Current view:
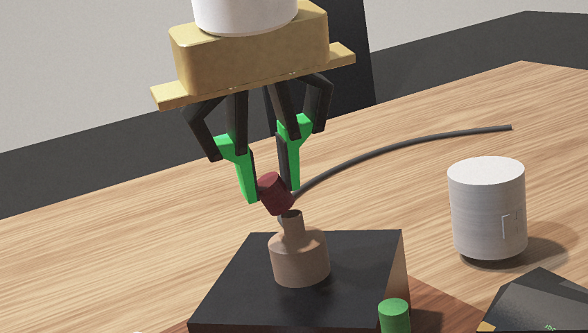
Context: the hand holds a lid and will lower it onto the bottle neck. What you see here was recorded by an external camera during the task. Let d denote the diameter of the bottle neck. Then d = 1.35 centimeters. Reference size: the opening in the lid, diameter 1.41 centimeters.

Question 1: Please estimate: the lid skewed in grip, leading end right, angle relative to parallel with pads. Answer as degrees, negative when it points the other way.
+22
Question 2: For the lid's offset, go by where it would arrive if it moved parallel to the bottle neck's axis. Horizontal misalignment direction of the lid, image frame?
left
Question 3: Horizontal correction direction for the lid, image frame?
right
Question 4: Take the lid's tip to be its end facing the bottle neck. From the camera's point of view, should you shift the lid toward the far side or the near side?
The near side
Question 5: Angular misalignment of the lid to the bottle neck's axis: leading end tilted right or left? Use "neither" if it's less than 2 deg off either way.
Right
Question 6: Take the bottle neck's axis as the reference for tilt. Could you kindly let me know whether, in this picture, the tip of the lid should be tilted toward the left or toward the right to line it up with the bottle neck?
The tip should be tilted toward the left.
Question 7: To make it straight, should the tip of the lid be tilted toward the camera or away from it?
The tip should be tilted 8° toward the camera.
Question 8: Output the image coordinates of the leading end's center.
(282, 205)
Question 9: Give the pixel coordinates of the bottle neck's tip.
(291, 213)
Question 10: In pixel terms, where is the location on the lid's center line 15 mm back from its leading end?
(270, 188)
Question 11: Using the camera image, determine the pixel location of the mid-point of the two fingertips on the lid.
(270, 190)
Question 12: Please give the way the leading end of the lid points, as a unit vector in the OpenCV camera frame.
[0.49, 0.75, 0.45]
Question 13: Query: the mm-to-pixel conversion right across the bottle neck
1.6
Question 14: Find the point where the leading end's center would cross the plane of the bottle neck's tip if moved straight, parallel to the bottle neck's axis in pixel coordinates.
(283, 212)
